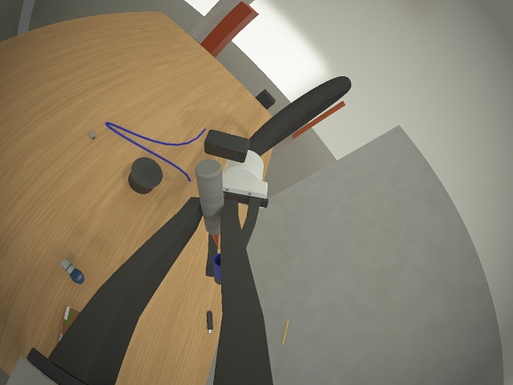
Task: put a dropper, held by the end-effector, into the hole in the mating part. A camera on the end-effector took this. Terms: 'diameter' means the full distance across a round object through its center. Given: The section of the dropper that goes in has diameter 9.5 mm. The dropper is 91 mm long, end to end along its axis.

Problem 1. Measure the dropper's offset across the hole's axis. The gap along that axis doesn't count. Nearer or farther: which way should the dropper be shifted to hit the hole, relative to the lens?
Nearer
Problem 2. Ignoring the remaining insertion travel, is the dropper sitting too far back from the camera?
Yes.
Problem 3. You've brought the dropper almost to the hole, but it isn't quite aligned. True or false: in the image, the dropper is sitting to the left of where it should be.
True
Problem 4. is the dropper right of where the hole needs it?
no
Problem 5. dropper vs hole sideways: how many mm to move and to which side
2 mm, right
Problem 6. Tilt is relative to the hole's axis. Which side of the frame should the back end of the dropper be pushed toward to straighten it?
Right
